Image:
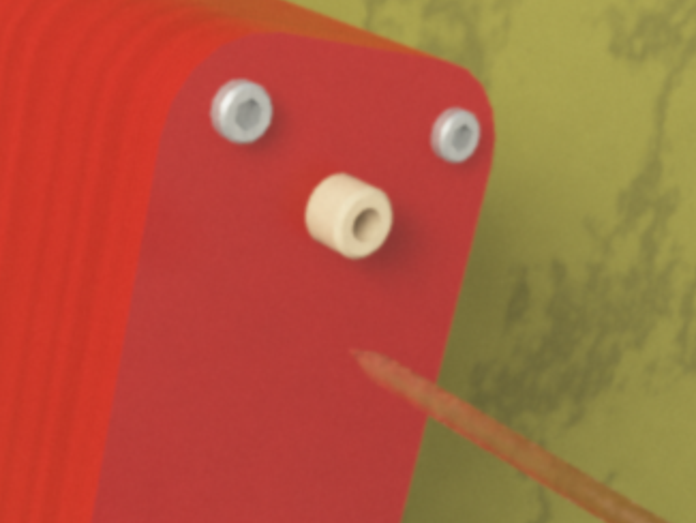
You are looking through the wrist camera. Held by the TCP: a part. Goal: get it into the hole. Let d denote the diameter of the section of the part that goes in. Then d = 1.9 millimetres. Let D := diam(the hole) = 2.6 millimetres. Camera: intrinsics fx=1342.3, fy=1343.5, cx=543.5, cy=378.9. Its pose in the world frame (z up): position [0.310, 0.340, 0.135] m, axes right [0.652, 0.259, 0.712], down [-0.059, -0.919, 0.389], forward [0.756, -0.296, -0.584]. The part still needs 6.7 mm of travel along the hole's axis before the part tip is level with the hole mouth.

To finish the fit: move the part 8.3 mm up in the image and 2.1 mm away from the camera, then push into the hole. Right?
Yes. It's already straight, so go ahead.

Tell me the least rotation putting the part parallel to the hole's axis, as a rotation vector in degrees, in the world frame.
[0, 0, 0]

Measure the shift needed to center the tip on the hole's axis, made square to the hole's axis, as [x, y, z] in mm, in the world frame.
[5.0, 6.9, 0.0]

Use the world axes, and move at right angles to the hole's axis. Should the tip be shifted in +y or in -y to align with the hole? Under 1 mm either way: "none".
+y

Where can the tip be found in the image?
[351, 351]

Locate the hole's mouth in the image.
[366, 225]

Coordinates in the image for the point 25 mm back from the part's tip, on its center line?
[624, 515]

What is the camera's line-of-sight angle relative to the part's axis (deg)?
47°

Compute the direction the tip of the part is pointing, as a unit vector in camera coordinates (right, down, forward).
[-0.71, -0.39, 0.58]

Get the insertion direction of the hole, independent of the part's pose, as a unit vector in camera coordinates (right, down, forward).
[-0.71, -0.39, 0.58]

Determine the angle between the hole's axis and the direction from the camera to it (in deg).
45°

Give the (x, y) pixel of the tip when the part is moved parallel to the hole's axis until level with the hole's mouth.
[292, 315]

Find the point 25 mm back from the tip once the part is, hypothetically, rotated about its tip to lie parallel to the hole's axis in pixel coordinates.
[624, 515]

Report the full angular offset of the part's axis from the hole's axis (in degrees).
0°
